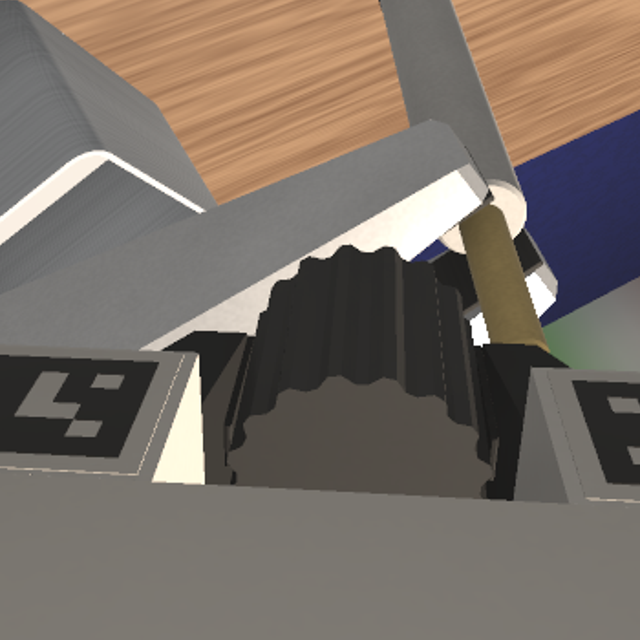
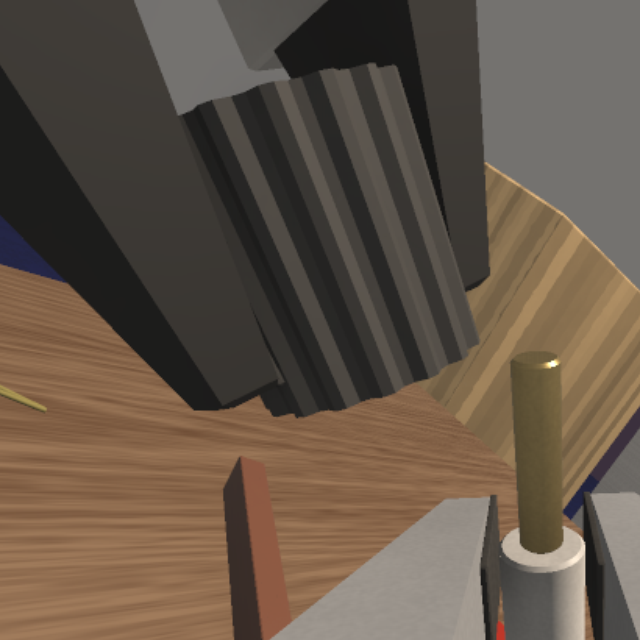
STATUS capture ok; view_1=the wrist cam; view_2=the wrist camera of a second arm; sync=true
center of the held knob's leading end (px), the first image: (363, 339)
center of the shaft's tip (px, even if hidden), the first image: (523, 361)
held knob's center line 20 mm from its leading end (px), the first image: (358, 456)
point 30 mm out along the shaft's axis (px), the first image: (591, 585)
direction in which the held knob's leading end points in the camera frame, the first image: [0.08, -0.53, 0.84]
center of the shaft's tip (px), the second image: (535, 357)
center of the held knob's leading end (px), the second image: (374, 369)
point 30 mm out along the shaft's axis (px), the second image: (525, 54)
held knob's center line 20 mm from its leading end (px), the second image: (290, 158)
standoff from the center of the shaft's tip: 2.8 mm
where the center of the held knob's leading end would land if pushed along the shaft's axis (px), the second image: (379, 394)
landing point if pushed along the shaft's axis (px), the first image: (361, 322)
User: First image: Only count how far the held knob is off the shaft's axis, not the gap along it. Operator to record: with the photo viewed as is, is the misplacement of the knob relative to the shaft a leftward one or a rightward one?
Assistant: Leftward
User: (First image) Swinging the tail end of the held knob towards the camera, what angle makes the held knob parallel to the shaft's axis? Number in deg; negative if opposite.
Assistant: -12
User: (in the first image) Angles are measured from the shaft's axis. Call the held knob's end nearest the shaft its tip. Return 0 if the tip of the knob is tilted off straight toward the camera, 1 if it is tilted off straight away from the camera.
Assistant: 1
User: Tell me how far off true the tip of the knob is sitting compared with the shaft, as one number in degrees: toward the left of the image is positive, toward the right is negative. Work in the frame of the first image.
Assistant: -4°
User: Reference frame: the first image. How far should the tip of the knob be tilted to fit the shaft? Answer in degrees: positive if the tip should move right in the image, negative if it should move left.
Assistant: -4°
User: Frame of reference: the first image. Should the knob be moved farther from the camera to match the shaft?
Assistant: Yes
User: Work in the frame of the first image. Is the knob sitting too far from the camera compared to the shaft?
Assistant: No
